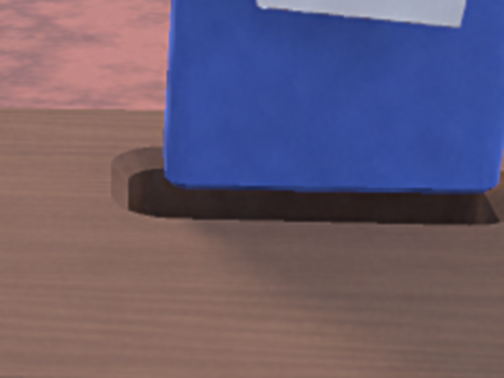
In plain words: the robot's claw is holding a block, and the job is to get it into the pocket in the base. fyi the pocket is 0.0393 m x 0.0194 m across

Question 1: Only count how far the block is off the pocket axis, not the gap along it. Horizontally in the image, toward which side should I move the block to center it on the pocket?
The left.
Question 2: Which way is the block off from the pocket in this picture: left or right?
right
